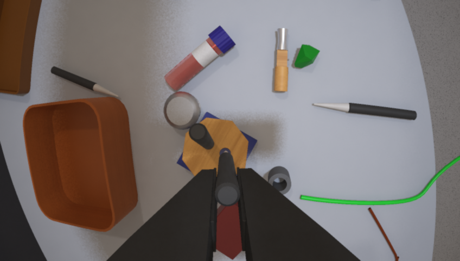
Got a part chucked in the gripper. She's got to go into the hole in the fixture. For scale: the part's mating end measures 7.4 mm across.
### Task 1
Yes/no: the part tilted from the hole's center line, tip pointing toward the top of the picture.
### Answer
Yes
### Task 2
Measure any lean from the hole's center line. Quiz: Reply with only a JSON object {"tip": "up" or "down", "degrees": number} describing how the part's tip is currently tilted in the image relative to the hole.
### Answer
{"tip": "up", "degrees": 11.0}
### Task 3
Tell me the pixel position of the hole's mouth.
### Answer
(225, 153)
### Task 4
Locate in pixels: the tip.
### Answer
(225, 151)
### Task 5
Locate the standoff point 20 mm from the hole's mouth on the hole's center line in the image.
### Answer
(225, 152)
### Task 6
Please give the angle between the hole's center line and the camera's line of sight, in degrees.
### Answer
2.2
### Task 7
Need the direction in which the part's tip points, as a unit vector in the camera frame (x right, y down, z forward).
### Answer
[-0.02, -0.06, 1.00]
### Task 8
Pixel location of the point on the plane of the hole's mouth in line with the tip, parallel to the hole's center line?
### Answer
(225, 151)
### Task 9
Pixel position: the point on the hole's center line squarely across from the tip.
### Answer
(225, 153)
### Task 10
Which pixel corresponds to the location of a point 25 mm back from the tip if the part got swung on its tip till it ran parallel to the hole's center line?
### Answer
(225, 149)
